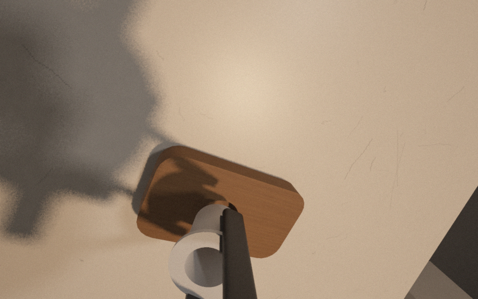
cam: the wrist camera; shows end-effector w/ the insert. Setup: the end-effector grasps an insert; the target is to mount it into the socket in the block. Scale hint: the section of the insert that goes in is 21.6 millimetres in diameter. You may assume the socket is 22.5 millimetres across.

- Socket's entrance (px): [217, 218]
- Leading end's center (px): [216, 224]
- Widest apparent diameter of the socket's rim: 44 px
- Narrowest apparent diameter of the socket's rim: 34 px
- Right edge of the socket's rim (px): [238, 212]
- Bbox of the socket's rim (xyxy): [195, 200, 238, 235]
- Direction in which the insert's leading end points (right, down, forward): [0.03, -0.24, 0.97]
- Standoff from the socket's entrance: 9.0 mm
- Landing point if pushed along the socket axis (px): [213, 213]
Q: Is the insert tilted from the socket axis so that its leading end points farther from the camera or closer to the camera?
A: Farther
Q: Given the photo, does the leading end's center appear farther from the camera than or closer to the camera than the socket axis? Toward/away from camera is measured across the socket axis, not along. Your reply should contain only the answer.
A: Closer
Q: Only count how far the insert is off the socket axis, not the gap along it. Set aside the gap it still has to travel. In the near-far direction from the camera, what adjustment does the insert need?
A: Move it farther from the camera.
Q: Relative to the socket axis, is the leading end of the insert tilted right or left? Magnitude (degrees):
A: Right, 12.9 degrees
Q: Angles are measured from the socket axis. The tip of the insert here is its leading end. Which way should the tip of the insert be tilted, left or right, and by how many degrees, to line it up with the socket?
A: Left, 12.9 degrees
